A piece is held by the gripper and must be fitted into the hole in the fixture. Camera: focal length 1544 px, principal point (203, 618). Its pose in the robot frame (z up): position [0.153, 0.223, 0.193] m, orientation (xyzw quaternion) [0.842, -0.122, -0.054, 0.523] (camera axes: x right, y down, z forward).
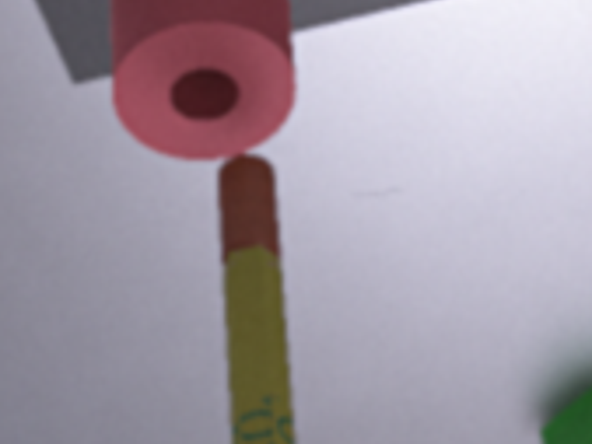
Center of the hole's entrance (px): (204, 95)
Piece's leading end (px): (245, 168)
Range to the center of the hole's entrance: 19.0 cm
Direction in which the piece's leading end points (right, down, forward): [-0.04, -0.89, 0.45]
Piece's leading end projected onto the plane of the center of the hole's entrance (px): (243, 128)

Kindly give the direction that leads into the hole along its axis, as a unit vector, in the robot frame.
[0.00, 0.00, -1.00]

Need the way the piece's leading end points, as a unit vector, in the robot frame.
[0.00, 0.00, -1.00]

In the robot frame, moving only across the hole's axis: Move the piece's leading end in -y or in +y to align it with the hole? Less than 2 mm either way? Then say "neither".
+y

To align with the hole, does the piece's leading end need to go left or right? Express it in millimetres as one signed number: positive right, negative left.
-4.3

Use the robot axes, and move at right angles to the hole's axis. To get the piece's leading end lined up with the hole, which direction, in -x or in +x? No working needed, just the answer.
-x

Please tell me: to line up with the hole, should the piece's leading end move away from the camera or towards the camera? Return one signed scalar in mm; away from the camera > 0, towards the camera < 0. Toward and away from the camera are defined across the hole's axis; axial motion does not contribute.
-5.7

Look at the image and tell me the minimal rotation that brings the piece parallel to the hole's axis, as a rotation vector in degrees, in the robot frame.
[0, 0, 0]
